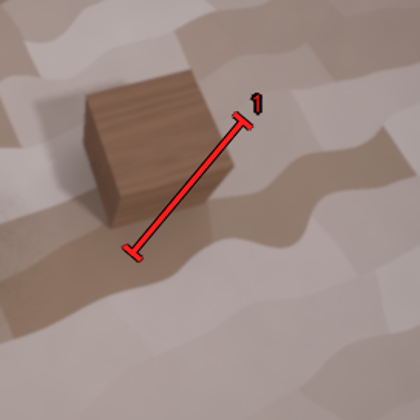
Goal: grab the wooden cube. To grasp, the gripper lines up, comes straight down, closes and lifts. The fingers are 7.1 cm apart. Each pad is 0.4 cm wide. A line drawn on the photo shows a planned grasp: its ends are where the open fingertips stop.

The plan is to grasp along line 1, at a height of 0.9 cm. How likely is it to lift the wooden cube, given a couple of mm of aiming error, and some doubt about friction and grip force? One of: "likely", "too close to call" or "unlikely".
unlikely
